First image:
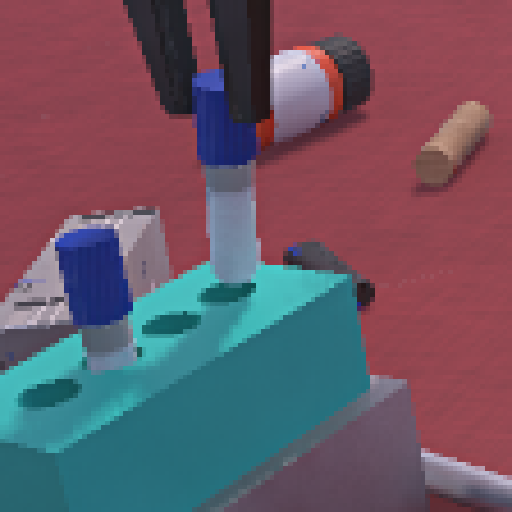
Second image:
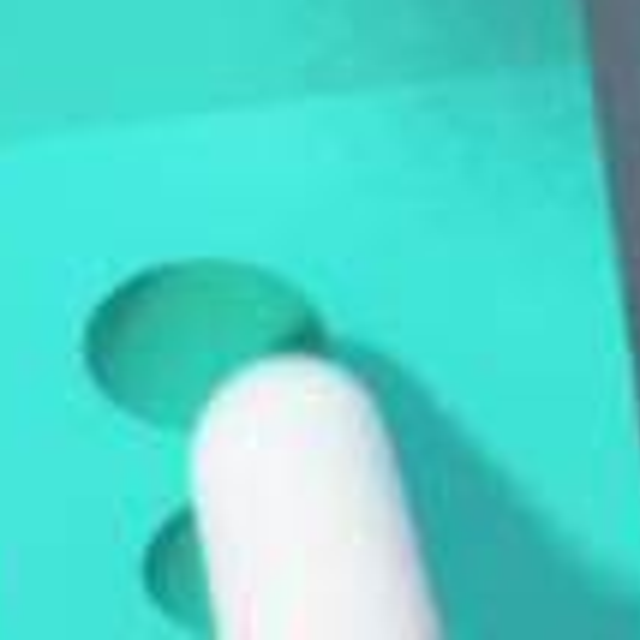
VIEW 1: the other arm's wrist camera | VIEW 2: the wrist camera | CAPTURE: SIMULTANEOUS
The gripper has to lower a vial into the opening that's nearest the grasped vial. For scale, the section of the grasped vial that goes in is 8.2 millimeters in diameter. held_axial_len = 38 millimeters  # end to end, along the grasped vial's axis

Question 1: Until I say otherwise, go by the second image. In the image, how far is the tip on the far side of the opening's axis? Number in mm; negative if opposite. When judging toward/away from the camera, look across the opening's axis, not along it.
-0.3

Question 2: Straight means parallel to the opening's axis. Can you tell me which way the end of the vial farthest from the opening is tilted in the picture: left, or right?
Right

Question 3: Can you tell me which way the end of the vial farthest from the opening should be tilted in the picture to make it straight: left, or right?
Left

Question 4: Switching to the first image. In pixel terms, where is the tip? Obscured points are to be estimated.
x=236, y=283

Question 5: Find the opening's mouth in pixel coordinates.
x=226, y=292

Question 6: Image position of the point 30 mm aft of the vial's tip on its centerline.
x=225, y=125

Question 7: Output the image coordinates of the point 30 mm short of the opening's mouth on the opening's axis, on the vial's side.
x=195, y=131

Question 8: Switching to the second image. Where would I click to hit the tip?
x=272, y=383

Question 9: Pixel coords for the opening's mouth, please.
x=204, y=346

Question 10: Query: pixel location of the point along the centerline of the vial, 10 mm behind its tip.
x=319, y=591

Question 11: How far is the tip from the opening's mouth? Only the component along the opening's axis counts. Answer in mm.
2.2 mm

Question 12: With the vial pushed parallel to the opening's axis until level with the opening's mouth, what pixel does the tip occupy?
x=271, y=340

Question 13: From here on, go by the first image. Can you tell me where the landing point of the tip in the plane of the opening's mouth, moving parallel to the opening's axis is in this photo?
x=238, y=294

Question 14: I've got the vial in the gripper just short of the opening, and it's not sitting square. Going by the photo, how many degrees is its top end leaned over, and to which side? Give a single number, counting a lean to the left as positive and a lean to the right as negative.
-6.4°

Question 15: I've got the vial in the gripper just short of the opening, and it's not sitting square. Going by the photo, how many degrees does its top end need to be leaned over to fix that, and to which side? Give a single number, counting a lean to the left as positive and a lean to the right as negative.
6.4°

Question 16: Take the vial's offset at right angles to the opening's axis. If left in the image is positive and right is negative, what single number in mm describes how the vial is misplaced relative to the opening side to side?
-1.9 mm

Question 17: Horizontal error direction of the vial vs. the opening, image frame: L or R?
R
